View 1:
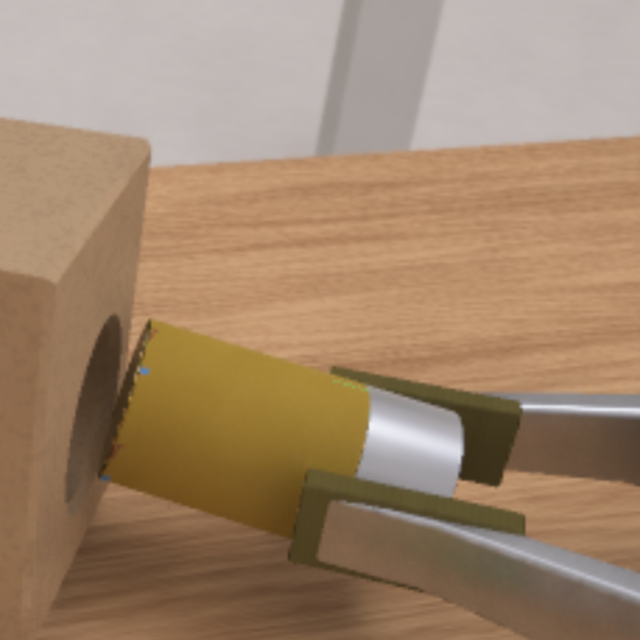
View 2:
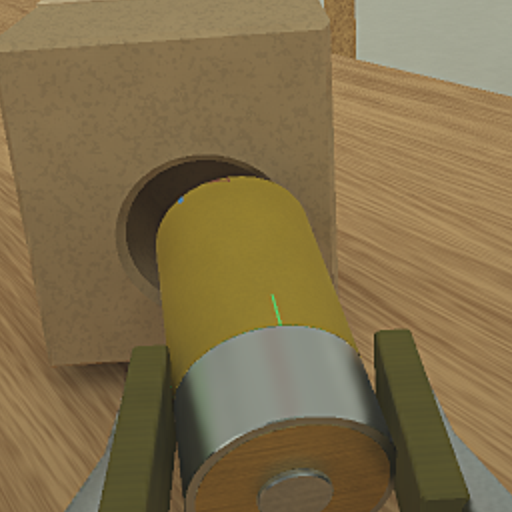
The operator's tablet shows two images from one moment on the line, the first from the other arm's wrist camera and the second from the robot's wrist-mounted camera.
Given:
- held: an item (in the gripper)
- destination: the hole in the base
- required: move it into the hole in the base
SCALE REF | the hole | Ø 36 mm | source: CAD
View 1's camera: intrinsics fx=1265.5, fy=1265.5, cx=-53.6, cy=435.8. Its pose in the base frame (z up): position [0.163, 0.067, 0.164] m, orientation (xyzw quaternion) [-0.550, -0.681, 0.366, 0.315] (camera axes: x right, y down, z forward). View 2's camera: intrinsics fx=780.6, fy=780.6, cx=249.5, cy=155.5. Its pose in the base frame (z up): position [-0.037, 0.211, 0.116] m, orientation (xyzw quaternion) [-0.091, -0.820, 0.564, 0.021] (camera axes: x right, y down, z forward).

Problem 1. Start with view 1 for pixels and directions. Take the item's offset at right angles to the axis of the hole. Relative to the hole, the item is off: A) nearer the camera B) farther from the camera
B

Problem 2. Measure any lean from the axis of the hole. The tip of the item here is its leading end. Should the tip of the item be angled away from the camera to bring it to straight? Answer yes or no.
yes

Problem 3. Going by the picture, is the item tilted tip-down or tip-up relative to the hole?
tip-up
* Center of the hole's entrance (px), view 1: (94, 415)
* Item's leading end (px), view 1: (122, 398)
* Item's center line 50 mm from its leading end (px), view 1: (370, 475)
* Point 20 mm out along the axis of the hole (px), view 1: (197, 436)
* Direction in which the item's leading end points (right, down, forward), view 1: [-0.95, -0.30, 0.06]
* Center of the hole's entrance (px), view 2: (206, 239)
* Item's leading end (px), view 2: (233, 239)
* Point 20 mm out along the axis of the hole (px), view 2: (202, 286)
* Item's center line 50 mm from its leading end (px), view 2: (279, 431)
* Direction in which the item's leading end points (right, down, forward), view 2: [-0.17, -0.53, 0.83]
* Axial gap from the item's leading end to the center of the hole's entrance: 0.0039 m
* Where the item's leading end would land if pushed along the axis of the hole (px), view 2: (233, 231)
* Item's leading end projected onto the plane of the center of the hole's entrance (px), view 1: (103, 394)
